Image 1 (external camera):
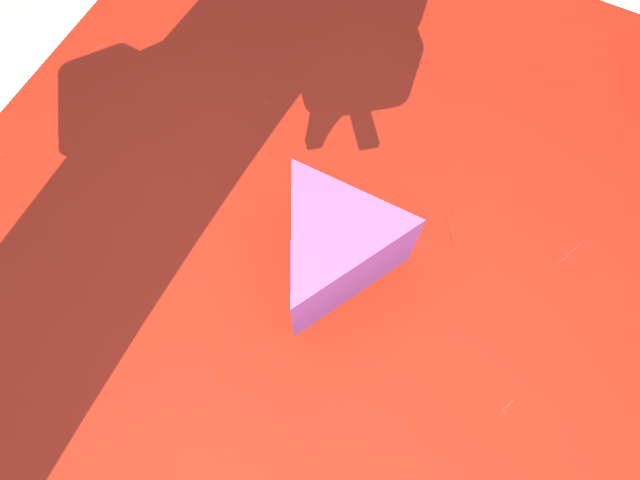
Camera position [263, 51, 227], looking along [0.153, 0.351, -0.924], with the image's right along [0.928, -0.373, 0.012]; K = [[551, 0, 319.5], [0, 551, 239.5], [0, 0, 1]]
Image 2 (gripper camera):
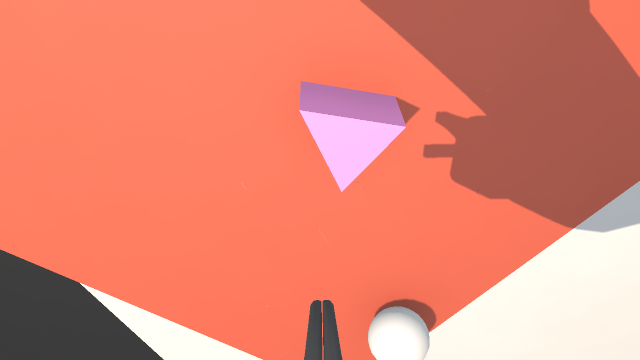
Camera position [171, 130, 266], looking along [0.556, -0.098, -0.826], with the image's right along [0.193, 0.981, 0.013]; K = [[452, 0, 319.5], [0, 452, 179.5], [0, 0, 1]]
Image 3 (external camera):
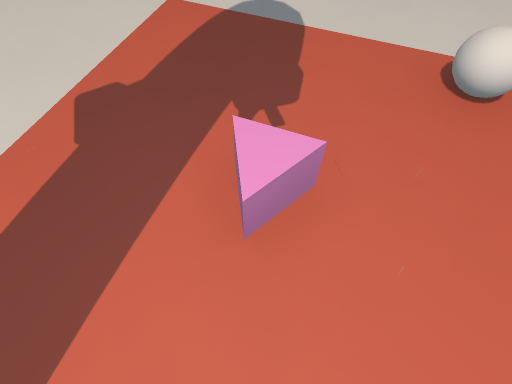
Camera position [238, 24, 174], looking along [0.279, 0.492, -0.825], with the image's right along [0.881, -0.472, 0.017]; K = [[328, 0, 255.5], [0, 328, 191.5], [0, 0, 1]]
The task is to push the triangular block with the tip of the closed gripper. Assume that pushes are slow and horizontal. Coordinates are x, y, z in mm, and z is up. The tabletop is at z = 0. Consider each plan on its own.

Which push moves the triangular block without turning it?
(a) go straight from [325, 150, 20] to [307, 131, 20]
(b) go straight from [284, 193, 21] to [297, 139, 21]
(a)

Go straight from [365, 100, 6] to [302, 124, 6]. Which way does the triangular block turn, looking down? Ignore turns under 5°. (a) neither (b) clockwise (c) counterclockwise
c

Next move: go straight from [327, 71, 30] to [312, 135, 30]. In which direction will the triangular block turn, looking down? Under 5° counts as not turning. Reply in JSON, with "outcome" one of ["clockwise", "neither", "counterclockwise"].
{"outcome": "counterclockwise"}

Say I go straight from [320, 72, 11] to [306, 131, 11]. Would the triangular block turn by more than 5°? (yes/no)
yes

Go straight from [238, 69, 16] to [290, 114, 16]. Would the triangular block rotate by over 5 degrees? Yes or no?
No
